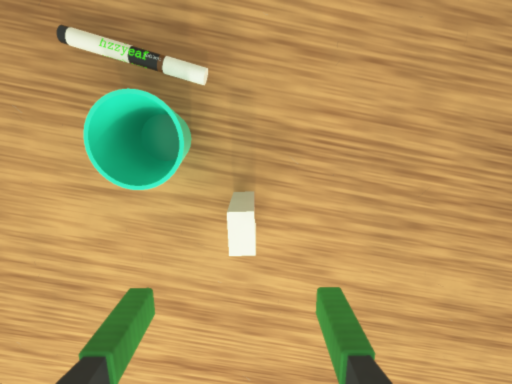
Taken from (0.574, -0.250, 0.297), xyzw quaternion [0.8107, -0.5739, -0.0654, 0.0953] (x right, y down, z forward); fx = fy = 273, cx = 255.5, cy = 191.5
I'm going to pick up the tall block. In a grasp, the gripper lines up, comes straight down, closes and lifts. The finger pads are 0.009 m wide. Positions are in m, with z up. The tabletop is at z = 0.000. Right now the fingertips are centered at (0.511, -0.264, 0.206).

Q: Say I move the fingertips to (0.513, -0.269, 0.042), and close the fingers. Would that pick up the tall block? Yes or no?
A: No

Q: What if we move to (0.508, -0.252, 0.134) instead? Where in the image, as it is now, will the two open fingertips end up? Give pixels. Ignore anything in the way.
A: (175, 229) and (272, 229)

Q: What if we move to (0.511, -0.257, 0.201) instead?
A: (141, 289) and (297, 288)

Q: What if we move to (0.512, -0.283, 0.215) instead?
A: (197, 334) and (372, 333)

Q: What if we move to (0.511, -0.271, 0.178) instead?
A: (188, 270) and (316, 269)

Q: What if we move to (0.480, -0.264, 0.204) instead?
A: (136, 363) and (285, 363)

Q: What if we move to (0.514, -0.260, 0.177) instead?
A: (168, 258) and (296, 257)

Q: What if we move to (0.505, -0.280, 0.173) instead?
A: (205, 282) and (326, 281)

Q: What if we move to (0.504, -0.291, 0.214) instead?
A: (213, 352) and (381, 351)
